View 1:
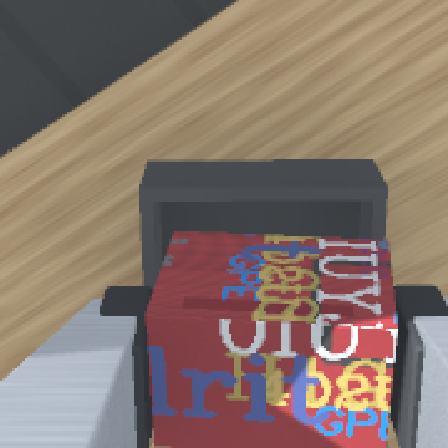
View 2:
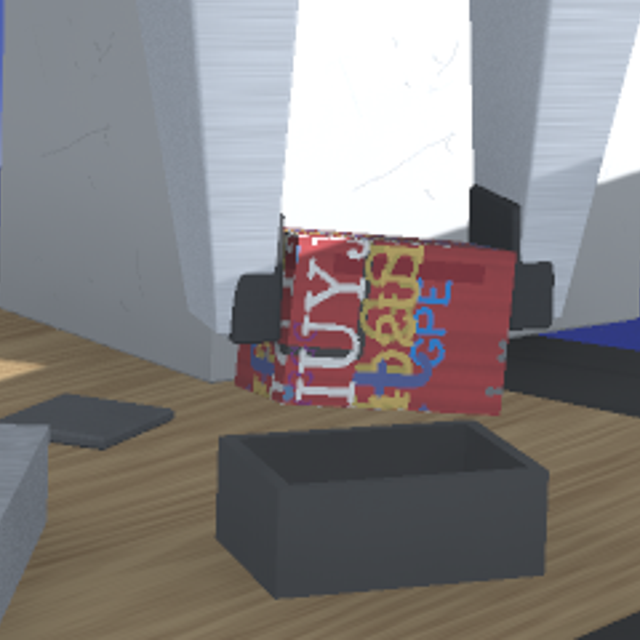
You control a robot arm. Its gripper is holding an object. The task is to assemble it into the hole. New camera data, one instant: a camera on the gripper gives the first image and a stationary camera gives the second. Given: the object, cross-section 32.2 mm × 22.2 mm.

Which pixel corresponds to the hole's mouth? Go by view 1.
[262, 272]

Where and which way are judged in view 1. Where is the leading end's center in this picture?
[279, 297]

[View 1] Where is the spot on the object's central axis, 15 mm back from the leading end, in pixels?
[272, 355]

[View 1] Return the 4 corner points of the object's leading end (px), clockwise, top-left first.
[174, 230], [388, 239], [378, 361], [180, 349]

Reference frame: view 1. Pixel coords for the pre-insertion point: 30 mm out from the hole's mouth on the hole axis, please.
[270, 366]

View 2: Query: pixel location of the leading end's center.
[366, 400]

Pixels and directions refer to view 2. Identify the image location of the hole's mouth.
[381, 452]

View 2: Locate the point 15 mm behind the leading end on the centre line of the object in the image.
[376, 294]

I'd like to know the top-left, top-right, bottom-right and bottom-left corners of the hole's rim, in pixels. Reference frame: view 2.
[237, 438], [465, 423], [528, 467], [289, 484]

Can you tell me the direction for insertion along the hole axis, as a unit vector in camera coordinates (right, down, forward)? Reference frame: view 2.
[-0.05, 0.99, 0.10]

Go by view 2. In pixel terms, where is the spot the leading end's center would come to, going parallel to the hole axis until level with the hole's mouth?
[364, 452]

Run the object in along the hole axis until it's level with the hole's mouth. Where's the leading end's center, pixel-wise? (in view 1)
[276, 277]

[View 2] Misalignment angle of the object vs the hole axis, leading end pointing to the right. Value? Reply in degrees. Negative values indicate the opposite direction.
-4

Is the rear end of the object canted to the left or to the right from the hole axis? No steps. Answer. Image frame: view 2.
Right

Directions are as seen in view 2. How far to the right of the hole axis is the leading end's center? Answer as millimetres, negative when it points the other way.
-2.5

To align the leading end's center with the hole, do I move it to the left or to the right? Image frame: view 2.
Right

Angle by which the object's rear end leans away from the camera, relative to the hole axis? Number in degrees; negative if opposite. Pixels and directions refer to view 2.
9

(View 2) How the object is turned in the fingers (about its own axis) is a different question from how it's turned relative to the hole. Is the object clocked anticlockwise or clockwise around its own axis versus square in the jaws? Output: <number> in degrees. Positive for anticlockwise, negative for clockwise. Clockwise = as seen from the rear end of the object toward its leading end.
0
